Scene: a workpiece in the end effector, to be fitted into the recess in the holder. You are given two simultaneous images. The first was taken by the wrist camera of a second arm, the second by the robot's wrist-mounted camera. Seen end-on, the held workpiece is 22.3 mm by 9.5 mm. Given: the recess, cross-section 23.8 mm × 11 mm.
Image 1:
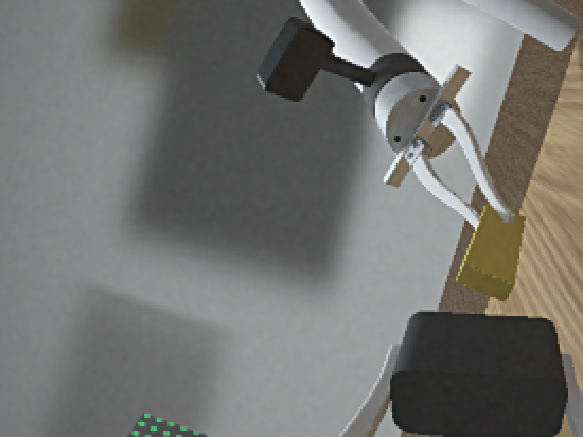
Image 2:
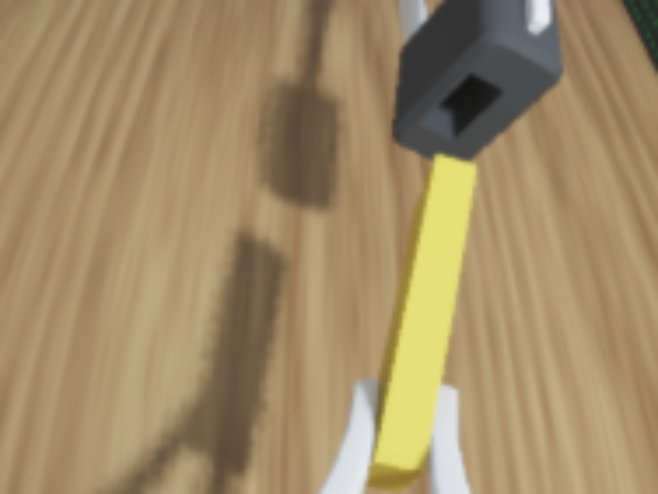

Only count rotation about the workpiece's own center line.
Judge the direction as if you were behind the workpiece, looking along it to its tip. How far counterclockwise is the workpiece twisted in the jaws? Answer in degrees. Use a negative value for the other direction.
-11
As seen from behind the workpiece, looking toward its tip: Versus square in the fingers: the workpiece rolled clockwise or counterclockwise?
clockwise
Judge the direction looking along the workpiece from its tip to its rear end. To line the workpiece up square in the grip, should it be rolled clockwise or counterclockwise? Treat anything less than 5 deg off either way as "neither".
clockwise
